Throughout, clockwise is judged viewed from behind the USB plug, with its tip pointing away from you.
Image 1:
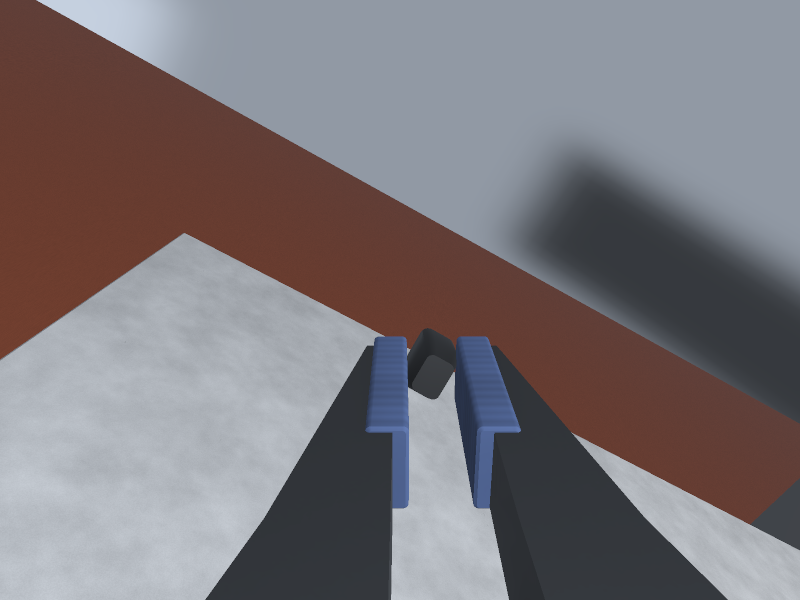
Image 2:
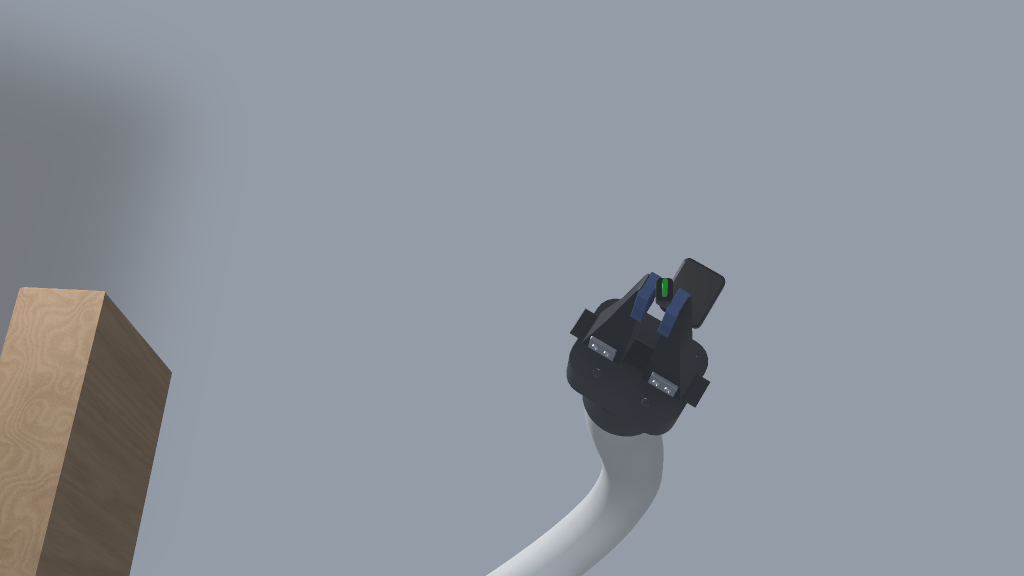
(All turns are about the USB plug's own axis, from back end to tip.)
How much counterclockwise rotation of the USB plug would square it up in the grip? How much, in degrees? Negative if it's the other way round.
29.6
